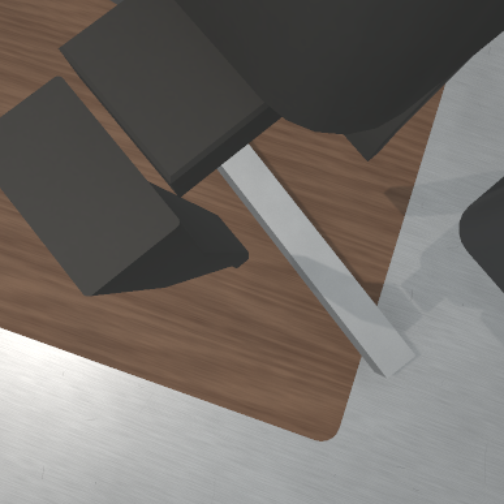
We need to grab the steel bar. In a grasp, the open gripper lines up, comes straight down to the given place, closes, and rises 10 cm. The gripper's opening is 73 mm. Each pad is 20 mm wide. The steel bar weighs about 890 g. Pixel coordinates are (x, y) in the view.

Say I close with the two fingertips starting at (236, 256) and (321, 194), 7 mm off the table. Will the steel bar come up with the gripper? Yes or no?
Yes
